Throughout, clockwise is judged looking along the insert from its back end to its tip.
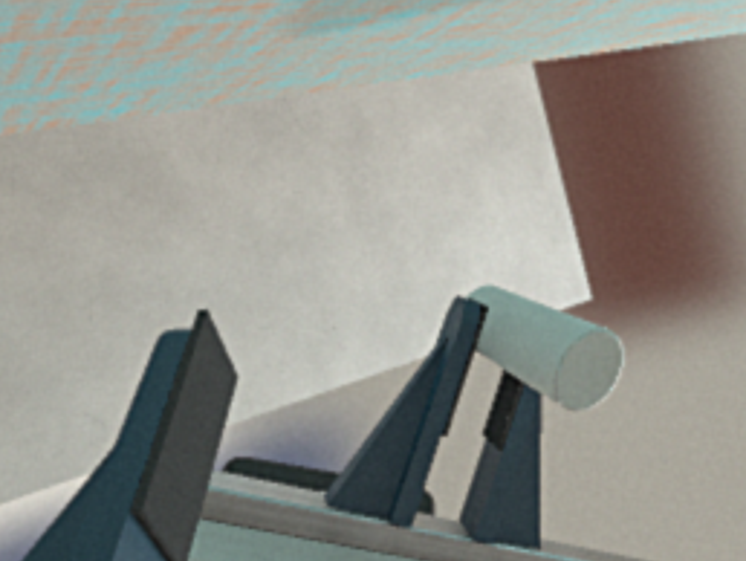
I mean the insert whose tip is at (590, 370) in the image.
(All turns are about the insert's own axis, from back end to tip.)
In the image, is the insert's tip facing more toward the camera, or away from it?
toward

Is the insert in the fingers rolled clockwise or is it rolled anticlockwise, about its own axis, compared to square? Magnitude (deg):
anticlockwise, 15°

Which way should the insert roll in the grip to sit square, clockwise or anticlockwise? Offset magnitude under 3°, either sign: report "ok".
clockwise
